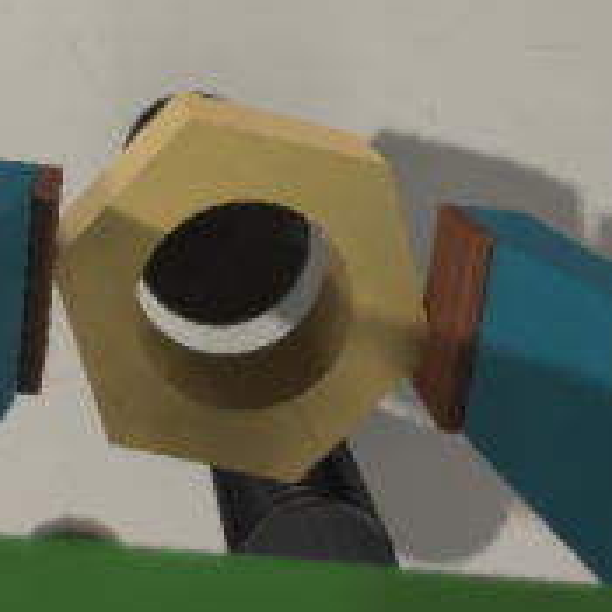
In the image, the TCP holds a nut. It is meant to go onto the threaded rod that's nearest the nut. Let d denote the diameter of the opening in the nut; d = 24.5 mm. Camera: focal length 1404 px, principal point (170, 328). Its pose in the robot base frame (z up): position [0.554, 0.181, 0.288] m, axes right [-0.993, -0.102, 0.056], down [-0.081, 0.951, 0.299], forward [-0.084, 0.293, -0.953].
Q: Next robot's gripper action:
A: It's lined up and straight, so slide it straight on.
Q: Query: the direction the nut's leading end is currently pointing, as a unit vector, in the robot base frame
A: [0.00, 0.00, -1.00]
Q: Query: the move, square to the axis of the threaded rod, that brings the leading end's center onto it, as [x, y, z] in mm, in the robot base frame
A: [0.0, 0.0, 0.0]
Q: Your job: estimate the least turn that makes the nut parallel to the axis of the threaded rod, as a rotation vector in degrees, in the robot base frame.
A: [0, 0, 0]
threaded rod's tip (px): (222, 244)
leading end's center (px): (228, 261)
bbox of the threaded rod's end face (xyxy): [139, 162, 303, 323]
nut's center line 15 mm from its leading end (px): (240, 294)
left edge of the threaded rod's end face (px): (139, 245)
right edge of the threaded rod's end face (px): (304, 243)
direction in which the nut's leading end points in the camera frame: [-0.05, -0.30, 0.95]
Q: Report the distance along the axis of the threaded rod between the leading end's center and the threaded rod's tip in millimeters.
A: Hard to tell when looking along the axis: roughly 0 to 13 mm. A look from the side would help.
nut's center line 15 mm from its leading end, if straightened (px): (240, 294)
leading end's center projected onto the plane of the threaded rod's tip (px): (222, 244)
